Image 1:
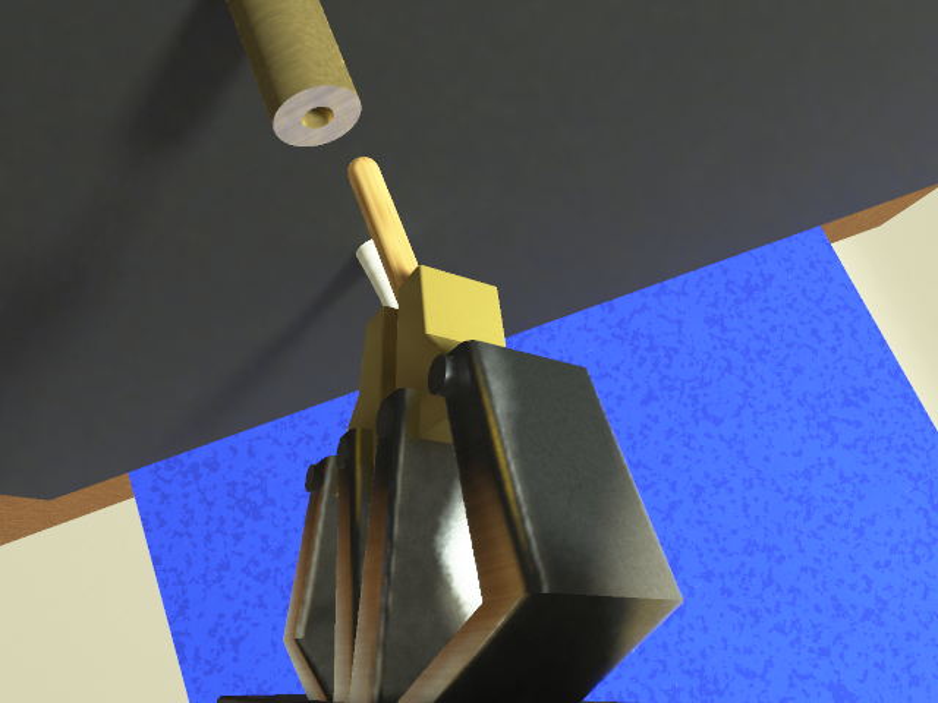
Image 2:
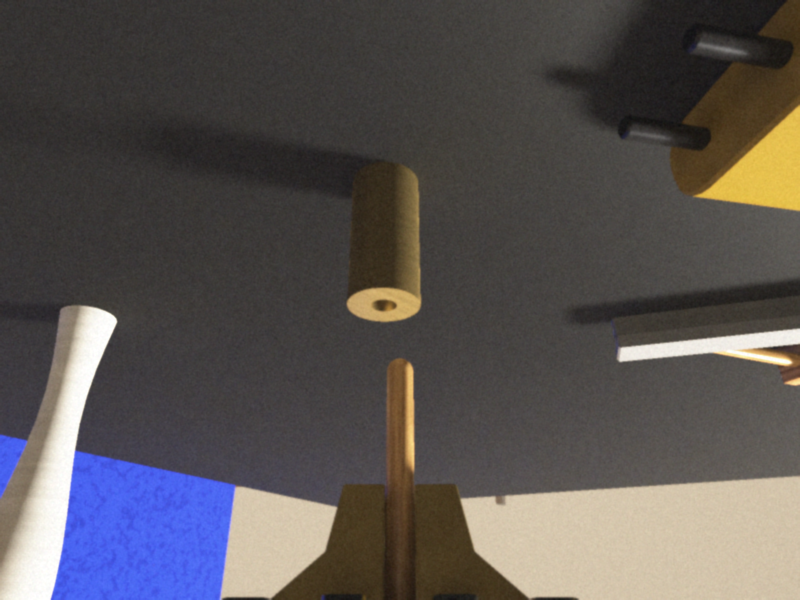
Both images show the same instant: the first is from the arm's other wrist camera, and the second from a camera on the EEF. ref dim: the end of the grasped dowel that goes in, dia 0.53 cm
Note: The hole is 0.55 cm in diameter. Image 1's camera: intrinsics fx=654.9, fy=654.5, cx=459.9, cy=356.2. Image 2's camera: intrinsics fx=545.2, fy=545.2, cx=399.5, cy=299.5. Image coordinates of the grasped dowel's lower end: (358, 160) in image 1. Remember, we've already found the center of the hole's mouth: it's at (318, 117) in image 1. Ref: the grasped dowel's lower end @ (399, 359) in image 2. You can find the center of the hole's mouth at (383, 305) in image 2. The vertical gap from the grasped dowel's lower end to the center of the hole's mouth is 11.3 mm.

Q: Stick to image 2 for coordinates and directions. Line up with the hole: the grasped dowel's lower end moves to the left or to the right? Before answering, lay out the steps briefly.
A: Tip at (399, 359), hole at (383, 305)
Gap along the axis ≈ 11.3 mm
Pushed straight in, it lands at (399, 310)
Its miss has a component of 16.2 px to the right
Scale that way ≈ 4.7 px/mm
Offset = 16.2 / 4.7 = 3.4 mm
=> Left
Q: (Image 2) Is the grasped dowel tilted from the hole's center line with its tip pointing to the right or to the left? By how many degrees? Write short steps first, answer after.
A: Tip at (399, 359)
30 mm back along its center line: (399, 516)
If it were straight, that would be at (399, 516)
The difference has a component of 0.0 px to the left
At about 5.57 px/mm, that's 0.0 / 5.57 = 0.0 mm
Its rear end leans asin(0.0 / 30) = 0° that way
=> 0 degrees
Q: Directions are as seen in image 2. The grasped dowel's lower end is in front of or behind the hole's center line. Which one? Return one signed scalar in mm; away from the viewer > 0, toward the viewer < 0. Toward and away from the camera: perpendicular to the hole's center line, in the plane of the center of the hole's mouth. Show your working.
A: Image 2: tip at (399, 359), hole at (383, 305)
Image 1: tip at (358, 160), hole at (318, 117)
Let g be the gap along the axis, d the offset away from image 2's camera, and s the offset to the right in image 2
s ≈ 3.4 mm
In image 2 it looks 11.0 mm out along the axis: 0.89 g + 0.45 d - 0.01 s = 11.0
In image 1 it looks 3.7 mm across the axis (right is positive): 0.84 d + 0.55 s = 3.7
Solving: g = 11.3 mm, d = 2.2 mm
=> 2.2
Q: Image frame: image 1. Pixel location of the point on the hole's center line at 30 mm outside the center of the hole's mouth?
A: (377, 270)
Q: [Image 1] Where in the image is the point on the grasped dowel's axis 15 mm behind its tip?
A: (389, 238)
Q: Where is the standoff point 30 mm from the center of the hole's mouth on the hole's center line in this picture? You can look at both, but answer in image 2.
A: (381, 449)
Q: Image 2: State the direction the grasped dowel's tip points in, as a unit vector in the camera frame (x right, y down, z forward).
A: [0.00, -0.89, 0.46]
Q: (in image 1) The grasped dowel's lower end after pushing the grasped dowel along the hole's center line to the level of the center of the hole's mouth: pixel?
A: (336, 104)
